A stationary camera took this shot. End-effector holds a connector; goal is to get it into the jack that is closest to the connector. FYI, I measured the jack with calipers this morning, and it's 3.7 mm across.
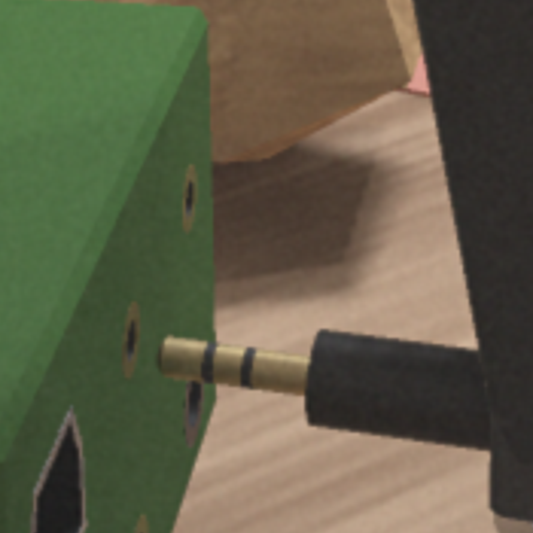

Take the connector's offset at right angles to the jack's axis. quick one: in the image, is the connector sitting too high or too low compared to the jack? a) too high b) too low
b
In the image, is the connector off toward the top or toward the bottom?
Bottom
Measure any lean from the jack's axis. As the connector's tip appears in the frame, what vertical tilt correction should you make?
Tip tilted down
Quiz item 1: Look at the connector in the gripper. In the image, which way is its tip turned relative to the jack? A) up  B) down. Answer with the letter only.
A
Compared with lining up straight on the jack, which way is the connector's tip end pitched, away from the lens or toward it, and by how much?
Away from the lens, 5°
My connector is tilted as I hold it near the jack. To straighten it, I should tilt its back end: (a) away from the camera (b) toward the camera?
a
